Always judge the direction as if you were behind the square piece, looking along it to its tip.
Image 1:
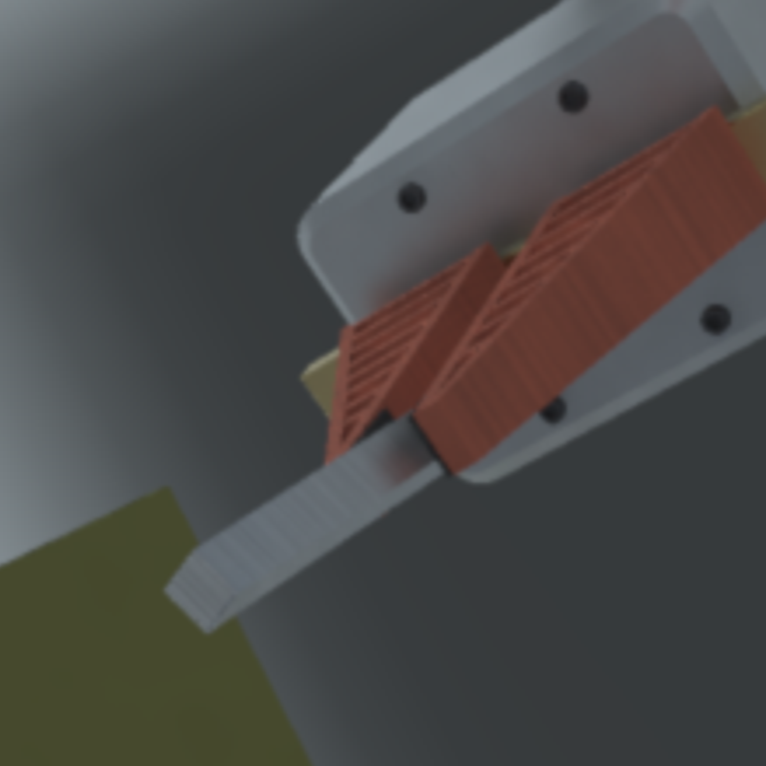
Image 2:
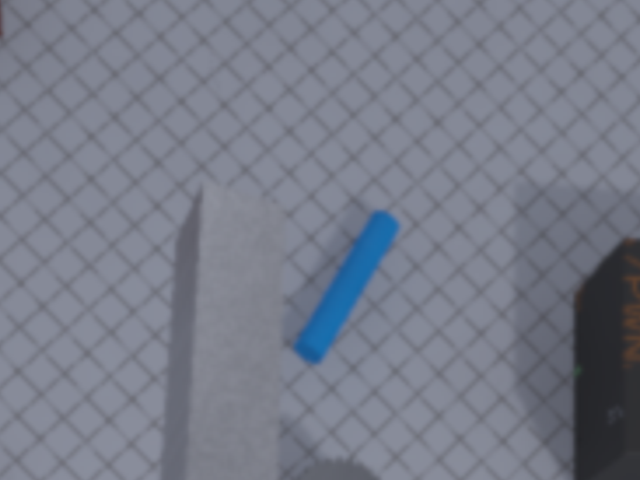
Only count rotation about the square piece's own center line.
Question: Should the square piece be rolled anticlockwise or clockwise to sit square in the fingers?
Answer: Anticlockwise
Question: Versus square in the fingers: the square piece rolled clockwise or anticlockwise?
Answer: Clockwise
